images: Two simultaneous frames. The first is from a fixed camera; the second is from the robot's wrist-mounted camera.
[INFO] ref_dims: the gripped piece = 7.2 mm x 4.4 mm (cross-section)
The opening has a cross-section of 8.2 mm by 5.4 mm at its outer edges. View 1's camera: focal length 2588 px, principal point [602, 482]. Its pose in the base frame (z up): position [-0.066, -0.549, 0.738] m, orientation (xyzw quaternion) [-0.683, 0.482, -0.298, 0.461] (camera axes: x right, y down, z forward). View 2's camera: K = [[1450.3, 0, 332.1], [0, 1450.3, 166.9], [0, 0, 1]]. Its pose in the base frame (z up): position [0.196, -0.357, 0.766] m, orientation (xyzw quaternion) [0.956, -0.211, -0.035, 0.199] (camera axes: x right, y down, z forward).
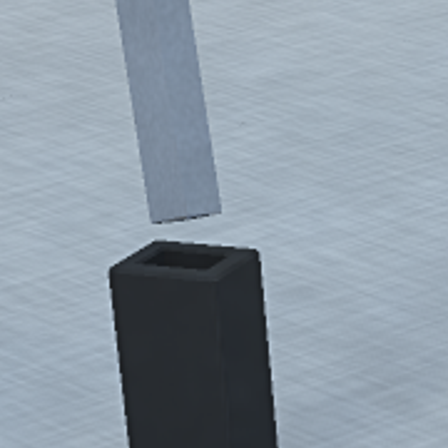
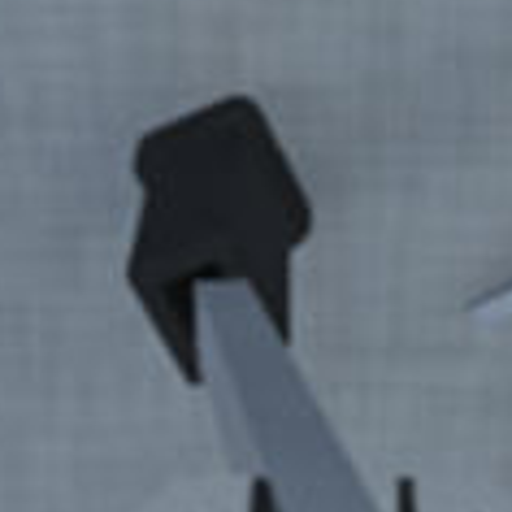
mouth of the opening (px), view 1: [184, 258]
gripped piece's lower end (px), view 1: [186, 219]
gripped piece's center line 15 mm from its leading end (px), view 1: [164, 78]
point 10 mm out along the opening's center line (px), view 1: [174, 167]
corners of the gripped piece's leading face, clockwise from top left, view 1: [151, 224], [187, 217], [222, 213], [185, 220]
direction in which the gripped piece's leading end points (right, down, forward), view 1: [0.14, 0.99, 0.08]
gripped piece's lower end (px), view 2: [222, 322]
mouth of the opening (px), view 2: [208, 311]
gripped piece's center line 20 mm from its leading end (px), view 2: [245, 377]
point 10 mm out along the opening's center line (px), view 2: [200, 370]
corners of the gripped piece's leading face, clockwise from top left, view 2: [195, 282], [246, 279], [249, 361], [198, 364]
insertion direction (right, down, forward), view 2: [-0.02, -0.40, 0.92]
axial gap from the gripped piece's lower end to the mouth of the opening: 3.8 mm
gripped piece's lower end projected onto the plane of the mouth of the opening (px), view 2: [225, 301]
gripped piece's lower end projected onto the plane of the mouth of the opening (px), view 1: [190, 252]

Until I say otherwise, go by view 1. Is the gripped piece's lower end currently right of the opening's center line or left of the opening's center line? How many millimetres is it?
0.7 mm right

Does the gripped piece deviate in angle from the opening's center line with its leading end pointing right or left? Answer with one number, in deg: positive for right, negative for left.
3

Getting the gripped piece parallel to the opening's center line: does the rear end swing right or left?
right

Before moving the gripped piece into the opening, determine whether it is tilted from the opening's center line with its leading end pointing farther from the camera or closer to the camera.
closer

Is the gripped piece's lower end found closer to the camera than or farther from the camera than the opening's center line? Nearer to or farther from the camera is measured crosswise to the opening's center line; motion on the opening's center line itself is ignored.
farther

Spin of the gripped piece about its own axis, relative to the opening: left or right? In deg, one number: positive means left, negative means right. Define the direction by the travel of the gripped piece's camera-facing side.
25

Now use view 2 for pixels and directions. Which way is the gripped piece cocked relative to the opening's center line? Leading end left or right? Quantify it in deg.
6° left

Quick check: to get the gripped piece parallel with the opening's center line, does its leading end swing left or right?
right
